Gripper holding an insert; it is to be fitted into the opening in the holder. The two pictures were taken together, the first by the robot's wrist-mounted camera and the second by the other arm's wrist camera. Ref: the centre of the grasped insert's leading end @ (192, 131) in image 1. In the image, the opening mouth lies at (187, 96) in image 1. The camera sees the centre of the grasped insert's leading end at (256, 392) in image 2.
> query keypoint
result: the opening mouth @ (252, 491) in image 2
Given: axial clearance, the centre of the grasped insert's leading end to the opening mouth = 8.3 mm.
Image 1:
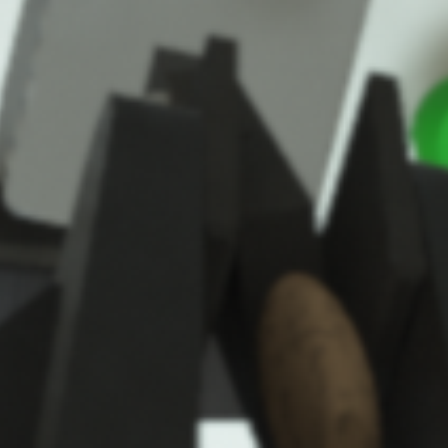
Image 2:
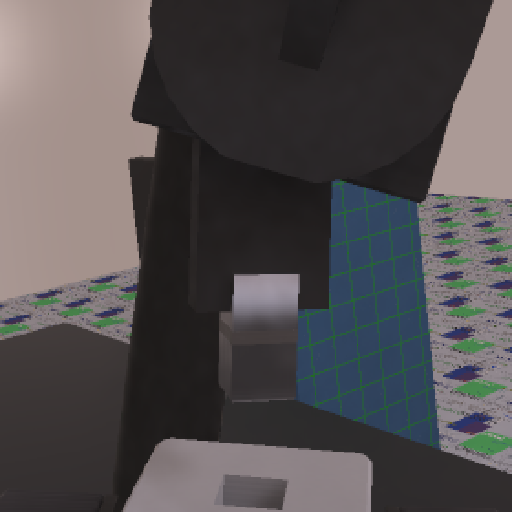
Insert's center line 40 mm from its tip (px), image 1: (311, 381)
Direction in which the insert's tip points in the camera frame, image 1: [-0.15, -0.07, 0.99]
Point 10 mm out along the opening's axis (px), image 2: (257, 372)
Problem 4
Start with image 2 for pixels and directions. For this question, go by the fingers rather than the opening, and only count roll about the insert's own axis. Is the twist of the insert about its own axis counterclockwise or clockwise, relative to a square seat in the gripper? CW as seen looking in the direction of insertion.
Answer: Counterclockwise
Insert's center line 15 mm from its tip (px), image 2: (260, 207)
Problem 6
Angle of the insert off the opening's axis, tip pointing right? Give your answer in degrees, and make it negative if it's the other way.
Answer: 1
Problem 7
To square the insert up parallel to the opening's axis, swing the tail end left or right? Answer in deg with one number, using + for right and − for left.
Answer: 1
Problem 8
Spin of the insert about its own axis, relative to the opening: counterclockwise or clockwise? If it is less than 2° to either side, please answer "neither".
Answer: Counterclockwise
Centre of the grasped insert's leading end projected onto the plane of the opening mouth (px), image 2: (251, 491)
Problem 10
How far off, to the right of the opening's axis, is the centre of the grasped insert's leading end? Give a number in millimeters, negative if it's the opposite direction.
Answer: 0.0
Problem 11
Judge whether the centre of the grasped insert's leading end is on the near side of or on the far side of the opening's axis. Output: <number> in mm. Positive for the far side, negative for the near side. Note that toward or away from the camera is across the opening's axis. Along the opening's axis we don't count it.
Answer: 0.0
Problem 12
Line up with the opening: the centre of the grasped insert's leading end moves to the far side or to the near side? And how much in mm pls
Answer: 0.0 mm
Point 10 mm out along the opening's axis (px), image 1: (192, 139)
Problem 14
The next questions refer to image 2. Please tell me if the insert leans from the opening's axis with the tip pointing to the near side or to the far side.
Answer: Near side
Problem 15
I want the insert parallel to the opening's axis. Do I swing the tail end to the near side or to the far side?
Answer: Near side
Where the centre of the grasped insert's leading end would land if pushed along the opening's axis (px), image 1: (187, 96)
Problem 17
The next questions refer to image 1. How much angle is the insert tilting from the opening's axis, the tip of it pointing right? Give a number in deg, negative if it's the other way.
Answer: -5
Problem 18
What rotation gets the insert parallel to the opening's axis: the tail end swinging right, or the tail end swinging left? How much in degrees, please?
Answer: Left, 5°
